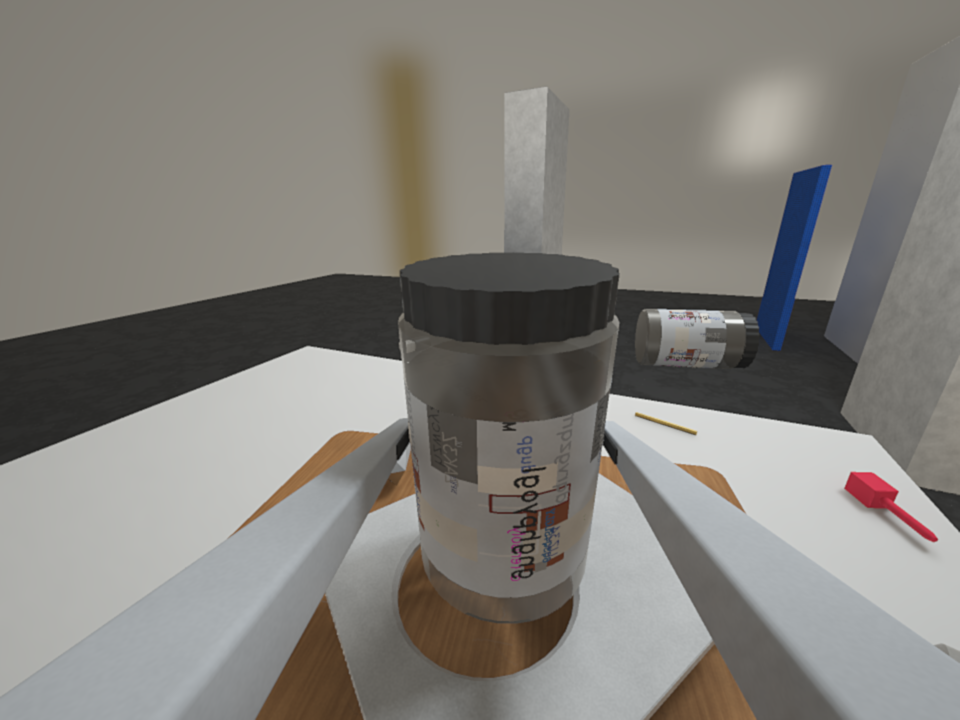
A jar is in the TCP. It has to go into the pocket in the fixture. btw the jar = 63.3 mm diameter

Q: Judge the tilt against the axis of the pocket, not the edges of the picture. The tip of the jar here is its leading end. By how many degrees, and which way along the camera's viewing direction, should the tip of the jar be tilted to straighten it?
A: 2° toward the camera
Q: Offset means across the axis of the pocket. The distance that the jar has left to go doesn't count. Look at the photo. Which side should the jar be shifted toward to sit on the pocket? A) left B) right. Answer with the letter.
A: A
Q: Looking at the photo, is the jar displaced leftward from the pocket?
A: No
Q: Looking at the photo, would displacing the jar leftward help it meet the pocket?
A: Yes
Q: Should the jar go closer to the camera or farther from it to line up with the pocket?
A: Closer
